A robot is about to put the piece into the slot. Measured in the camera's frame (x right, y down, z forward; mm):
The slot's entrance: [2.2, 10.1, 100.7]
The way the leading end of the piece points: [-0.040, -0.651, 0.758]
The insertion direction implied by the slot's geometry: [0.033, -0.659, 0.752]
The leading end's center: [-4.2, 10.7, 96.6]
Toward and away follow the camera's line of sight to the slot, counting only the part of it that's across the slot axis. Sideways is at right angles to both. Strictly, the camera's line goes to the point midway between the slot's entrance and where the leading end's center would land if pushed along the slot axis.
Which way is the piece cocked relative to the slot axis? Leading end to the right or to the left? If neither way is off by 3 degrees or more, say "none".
Left
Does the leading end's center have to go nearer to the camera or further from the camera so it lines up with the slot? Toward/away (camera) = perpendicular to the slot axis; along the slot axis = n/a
Further
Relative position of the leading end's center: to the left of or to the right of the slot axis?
Left
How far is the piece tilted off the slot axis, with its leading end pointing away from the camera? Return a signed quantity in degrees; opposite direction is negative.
1
